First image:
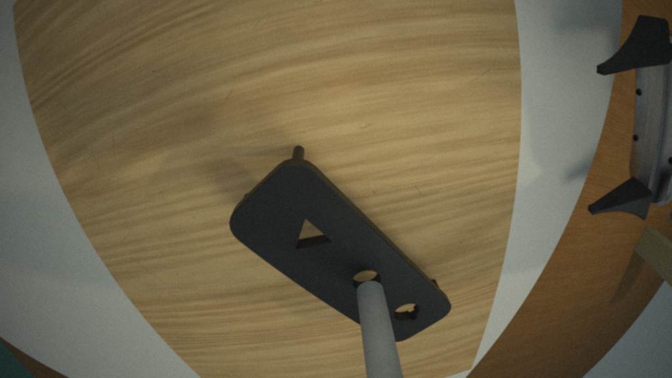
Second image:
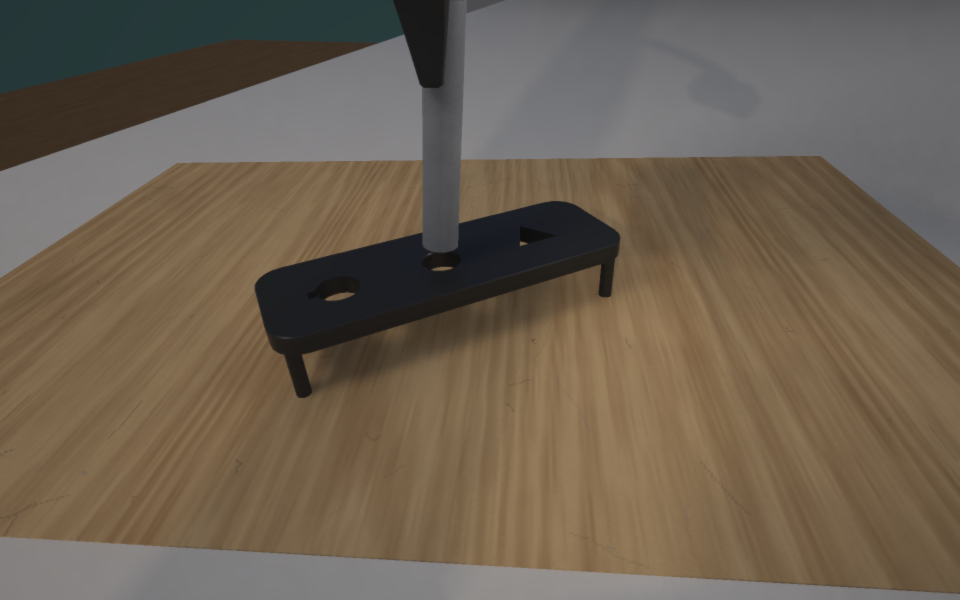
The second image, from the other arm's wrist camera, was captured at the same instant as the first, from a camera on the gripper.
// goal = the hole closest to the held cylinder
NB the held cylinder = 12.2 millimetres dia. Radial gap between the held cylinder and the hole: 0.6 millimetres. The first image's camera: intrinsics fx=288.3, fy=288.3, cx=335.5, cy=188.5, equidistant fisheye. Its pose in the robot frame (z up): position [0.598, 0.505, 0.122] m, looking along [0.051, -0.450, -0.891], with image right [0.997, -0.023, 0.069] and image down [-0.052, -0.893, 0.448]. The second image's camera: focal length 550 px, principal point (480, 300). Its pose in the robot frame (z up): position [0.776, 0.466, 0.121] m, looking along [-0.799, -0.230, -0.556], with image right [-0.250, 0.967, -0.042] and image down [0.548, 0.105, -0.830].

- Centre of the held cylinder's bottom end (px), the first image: (369, 290)
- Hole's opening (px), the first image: (366, 281)
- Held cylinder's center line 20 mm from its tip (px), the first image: (375, 323)
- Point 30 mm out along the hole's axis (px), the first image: (377, 332)
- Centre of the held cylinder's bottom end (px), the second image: (440, 244)
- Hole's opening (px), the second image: (441, 260)
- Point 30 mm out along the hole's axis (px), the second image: (433, 179)
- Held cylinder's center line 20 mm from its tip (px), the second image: (441, 189)
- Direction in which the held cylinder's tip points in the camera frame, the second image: [-0.05, 0.84, 0.54]
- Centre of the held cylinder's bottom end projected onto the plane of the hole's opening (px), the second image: (442, 261)
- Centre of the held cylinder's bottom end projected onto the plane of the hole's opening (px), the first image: (367, 280)
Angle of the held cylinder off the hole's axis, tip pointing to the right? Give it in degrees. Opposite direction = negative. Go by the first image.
1.4
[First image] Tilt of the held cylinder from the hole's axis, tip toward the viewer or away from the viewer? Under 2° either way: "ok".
Away
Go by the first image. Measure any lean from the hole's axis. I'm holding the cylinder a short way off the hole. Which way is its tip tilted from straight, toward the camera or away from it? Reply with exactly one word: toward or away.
away
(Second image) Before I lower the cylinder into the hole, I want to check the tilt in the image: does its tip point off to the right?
No
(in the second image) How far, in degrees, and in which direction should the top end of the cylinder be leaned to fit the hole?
5.5° to the left
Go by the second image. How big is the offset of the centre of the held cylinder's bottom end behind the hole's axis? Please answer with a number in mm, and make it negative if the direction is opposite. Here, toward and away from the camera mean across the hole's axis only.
-1
